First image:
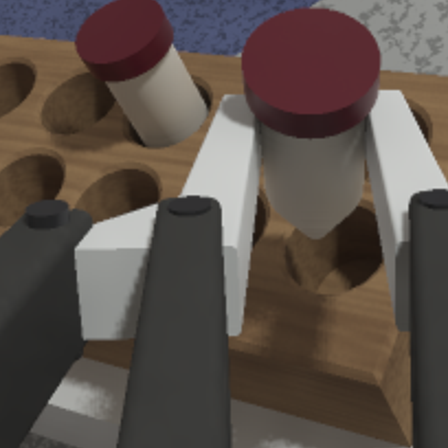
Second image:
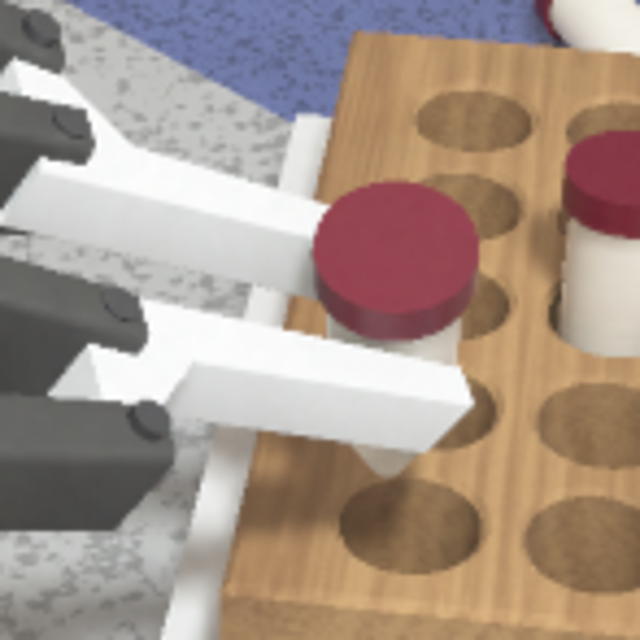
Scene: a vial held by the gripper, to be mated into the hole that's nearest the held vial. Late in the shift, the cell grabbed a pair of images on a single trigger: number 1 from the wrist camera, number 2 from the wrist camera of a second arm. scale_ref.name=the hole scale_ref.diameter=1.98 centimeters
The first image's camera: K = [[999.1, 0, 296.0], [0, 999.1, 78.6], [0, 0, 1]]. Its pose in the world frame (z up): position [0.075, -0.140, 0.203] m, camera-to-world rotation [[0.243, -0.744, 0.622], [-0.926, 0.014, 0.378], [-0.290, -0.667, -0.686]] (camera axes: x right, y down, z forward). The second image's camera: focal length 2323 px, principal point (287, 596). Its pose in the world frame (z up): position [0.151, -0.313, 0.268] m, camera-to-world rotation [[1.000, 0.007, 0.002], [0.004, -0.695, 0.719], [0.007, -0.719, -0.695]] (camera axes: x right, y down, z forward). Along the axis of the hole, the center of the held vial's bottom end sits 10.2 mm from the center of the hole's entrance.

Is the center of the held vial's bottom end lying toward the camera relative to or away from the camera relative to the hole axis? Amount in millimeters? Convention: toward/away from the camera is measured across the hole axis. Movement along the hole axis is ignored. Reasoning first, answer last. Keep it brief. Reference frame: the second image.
The second image: lower end at (387, 464), hole at (410, 519)
The first image: lower end at (315, 229), hole at (333, 244)
Let g be the gap along the axis, d the offset away from the second image's camera, and s the offset to the right in the second image
s ≈ -3.6 mm
In the second image it looks 7.2 mm out along the axis: 0.74 g + 0.67 d + 0.01 s = 7.2
In the first image it looks -1.8 mm across the axis (right is positive): -0.79 d + 0.62 s = -1.8
Solving: g = 10.3 mm, d = -0.5 mm
So: toward, 0.5 mm
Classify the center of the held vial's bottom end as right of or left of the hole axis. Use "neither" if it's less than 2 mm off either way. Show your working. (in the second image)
Lower end at (387, 464), hole at (410, 519)
Gap along the axis ≈ 10.2 mm
Pushed straight in, it lands at (384, 520)
Its miss has a component of 26.0 px left
Scale that way ≈ 7.29 px/mm
Offset = 26.0 / 7.29 = 3.6 mm
So: left
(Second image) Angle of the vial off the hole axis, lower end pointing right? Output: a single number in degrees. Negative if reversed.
0
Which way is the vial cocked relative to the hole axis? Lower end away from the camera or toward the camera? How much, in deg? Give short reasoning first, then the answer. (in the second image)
Lower end at (387, 464)
30 mm back along its center line: (392, 330)
If it were straight, that would be at (396, 282)
The difference has a component of 40.3 px toward the camera
At about 4.87 px/mm, that's 40.3 / 4.87 = 8.3 mm
Its top leans asin(8.3 / 30) = 16° that way, so its lower end points away from the camera
So: away, 16°
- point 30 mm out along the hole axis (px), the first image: (285, 143)
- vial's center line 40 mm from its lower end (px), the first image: (311, 87)
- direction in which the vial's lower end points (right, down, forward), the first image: [0.03, 0.63, 0.78]
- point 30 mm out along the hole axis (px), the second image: (420, 346)
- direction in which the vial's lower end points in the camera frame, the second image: [0.02, 0.50, 0.87]
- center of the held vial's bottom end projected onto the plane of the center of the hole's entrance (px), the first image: (331, 260)
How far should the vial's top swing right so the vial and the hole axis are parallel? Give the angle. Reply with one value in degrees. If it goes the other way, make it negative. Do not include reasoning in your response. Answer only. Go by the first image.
-12
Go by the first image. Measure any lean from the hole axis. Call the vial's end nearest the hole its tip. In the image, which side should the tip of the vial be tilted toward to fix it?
Right
